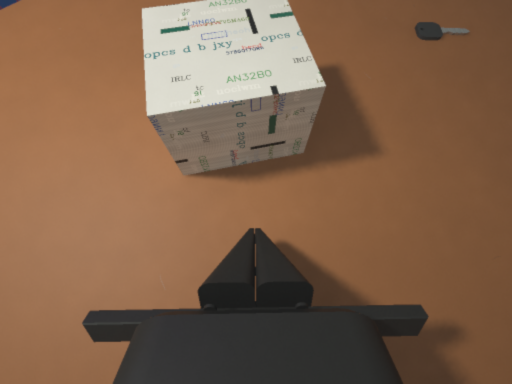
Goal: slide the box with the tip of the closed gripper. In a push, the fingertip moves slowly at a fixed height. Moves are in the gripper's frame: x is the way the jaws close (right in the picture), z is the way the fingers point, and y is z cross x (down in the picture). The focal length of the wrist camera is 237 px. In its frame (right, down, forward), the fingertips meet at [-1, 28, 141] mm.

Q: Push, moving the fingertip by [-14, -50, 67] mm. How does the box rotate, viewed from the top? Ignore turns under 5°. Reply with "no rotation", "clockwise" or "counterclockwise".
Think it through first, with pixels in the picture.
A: The push goes from [255, 238] to [234, 125].
In the picture, it goes mostly up.
The center of mass is at [230, 87]. Projected to the push's height, it's at [232, 106].
The push's line passes through the center of mass.
Pushing up, through the center of mass, slides it with almost no turn.
Answer: no rotation
